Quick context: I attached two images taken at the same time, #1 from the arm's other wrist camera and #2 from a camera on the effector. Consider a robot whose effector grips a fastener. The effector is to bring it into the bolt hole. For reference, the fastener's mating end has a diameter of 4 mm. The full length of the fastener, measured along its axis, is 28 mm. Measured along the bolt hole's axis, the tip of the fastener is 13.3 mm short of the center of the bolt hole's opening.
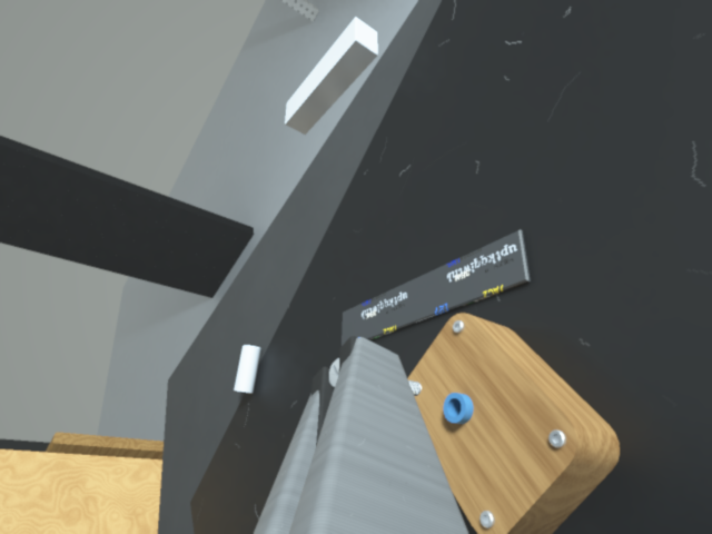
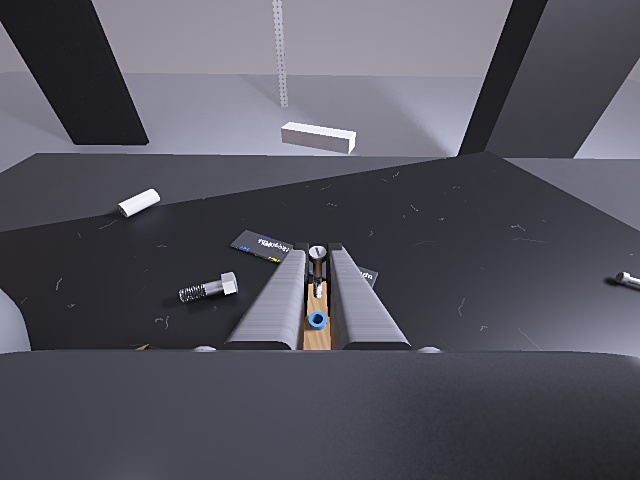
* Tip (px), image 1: [416, 389]
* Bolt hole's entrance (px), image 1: [454, 407]
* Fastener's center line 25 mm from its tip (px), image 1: [345, 374]
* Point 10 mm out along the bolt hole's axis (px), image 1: [429, 403]
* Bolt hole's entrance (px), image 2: [317, 318]
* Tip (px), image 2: [317, 295]
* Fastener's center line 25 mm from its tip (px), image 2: [317, 256]
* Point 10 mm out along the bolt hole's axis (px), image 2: [317, 306]
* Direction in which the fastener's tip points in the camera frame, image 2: [-0.01, 0.75, 0.67]
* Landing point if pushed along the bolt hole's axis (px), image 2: [317, 311]
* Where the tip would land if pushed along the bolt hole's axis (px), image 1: [448, 395]
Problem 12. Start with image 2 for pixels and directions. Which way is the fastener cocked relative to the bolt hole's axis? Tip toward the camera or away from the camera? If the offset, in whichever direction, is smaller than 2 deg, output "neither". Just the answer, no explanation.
neither
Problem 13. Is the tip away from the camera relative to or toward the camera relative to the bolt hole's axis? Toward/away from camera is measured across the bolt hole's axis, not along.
Away
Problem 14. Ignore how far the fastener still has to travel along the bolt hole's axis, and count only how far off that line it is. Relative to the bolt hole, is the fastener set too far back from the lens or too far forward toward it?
Too far back from the lens, 4.1 mm.
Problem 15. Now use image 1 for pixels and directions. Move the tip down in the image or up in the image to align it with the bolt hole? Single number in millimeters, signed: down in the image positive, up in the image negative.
3.1
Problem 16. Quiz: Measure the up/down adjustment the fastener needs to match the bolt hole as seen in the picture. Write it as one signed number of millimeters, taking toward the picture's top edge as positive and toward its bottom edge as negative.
-3.1 mm
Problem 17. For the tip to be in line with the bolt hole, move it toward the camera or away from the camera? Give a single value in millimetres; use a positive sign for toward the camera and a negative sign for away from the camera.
2.7
